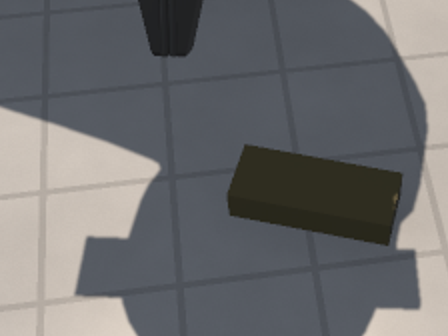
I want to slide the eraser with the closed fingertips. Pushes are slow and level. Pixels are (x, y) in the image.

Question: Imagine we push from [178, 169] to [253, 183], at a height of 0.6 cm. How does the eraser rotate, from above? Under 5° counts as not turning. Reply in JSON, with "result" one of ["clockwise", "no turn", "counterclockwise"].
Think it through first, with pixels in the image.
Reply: In the image, it goes mostly right.
The center of mass is at [315, 194].
The push's line passes through the center of mass.
Pushing right, through the center of mass, slides it with almost no turn.
Answer: {"result": "no turn"}
